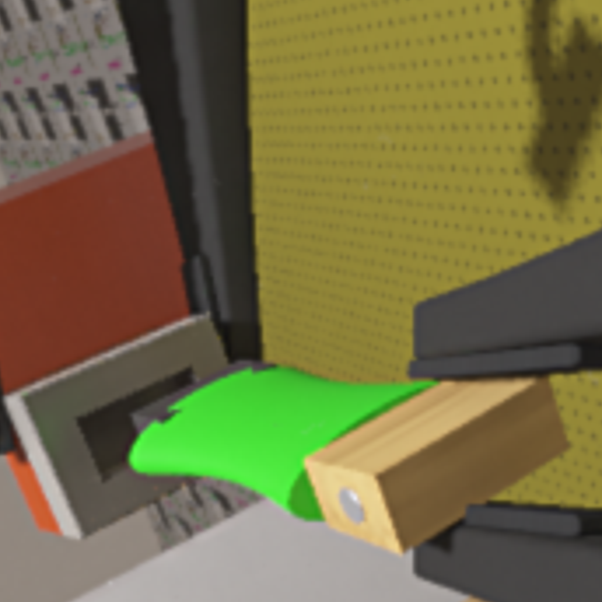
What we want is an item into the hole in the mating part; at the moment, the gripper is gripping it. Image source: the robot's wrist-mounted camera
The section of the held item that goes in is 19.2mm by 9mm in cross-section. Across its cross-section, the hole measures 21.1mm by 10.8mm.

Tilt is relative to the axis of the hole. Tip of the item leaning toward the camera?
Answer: Yes
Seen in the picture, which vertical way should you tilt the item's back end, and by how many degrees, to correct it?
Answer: Up, 6°
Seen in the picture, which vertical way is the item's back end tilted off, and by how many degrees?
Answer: Down, 6°
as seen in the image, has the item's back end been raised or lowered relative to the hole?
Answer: it's been lowered.
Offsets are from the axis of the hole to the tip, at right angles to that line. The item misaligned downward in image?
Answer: No
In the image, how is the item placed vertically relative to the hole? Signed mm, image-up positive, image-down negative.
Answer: +1.1 mm
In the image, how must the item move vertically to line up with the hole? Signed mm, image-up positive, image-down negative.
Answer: -1.1 mm
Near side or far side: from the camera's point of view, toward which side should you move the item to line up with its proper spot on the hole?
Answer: Near side
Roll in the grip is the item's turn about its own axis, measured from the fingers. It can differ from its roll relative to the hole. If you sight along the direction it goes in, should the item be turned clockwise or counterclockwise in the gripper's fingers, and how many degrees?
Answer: Clockwise, 26 degrees
